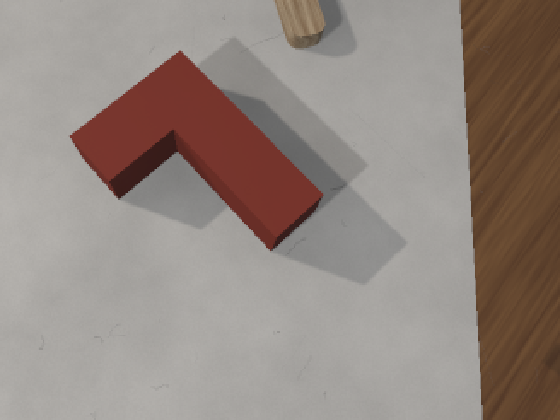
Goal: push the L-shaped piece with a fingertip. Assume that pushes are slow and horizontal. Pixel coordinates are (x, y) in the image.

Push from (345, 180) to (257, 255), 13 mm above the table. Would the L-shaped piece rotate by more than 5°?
Yes.
